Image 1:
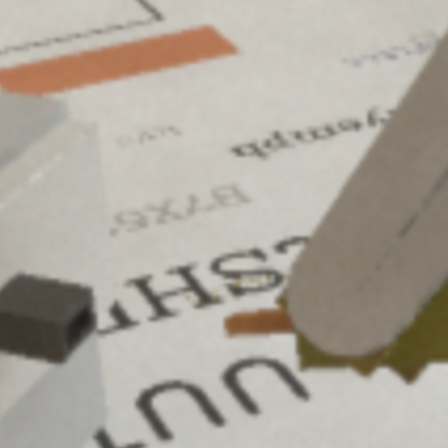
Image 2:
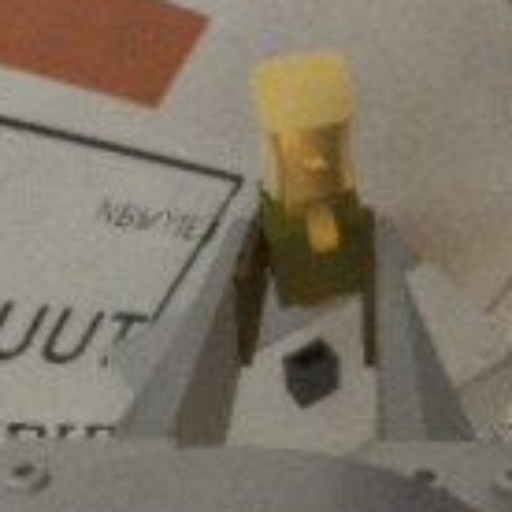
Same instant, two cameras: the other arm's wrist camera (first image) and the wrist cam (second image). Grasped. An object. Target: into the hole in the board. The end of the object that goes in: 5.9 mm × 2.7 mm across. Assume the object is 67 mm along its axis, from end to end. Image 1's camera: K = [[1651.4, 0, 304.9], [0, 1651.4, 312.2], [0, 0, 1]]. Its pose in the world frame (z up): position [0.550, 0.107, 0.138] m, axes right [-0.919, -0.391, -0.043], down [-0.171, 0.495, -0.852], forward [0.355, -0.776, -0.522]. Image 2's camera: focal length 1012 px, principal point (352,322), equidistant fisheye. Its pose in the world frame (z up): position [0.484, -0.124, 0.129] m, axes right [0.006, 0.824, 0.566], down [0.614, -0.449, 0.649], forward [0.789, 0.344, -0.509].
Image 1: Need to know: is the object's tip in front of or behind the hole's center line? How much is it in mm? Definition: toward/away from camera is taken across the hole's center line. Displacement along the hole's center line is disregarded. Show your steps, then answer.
Image 1: tip at (232,324), hole at (79,326)
Image 2: tip at (316,302), hole at (310,356)
Let g be the gap along the axis, d the offset away from image 1's camera, and s the offset downward in image 1
s ≈ -4.3 mm
In image 1 it looks 20.0 mm out along the axis: 0.88 g + 0.47 d = 20.0
In image 2 it looks 1.9 mm across the axis (right is positive): -1.0 d + 0.1 s = 1.9
Solving: g = 24.0 mm, d = -2.3 mm
Answer: in front, 2.3 mm

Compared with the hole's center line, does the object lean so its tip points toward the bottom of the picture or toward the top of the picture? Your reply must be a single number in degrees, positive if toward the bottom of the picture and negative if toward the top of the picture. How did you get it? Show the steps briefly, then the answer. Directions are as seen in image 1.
Tip at (232,324)
20 mm back along its center line: (374,315)
If it were straight, that would be at (372,350)
The difference has a component of 35.4 px toward the top of the picture
At about 7.69 px/mm, that's 35.4 / 7.69 = 4.6 mm
Its tail end leans asin(4.6 / 20) = 13° that way, so its tip points toward the bottom of the picture
Answer: +13

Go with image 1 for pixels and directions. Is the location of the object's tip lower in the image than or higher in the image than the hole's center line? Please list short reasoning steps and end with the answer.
Tip at (232,324), hole at (79,326)
Gap along the axis ≈ 24.0 mm
Pushed straight in, it lands at (77,294)
Its miss has a component of 30.9 px toward the top of the picture
Scale that way ≈ 7.15 px/mm
Offset = 30.9 / 7.15 = 4.3 mm
Answer: higher
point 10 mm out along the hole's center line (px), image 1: (142,338)
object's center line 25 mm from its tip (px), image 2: (312,239)
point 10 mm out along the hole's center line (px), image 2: (308,328)
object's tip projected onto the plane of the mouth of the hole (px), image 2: (320,372)
